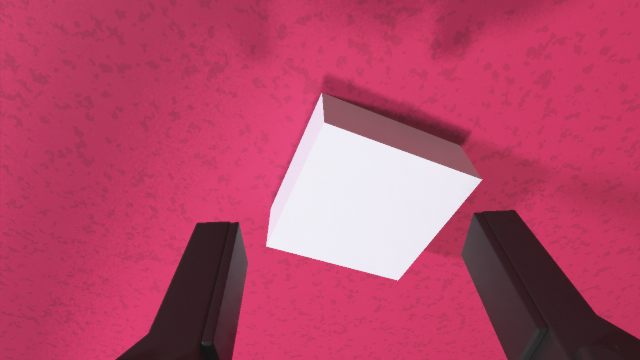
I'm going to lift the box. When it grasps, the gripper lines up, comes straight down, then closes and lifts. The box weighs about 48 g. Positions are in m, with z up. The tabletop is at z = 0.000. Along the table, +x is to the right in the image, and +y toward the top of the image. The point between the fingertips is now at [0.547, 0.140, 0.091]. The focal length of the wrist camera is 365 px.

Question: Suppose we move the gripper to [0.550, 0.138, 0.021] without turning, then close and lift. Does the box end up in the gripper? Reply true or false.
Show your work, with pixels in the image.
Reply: Open fingertips: [274, 131] and [417, 125]
Their height above the table: 0.021 m
Way in: clear.
The fingers overlap it by 0.009 m from their tips.
They meet a corner or a slope.
That's too steep for friction to hold.
Answer: false

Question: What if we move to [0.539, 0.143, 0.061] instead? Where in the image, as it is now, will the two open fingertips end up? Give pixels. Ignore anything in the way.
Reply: [232, 174] and [414, 167]

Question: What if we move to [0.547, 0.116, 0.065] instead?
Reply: [261, 236] and [427, 229]

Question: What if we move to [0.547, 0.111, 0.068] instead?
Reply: [262, 251] and [426, 244]
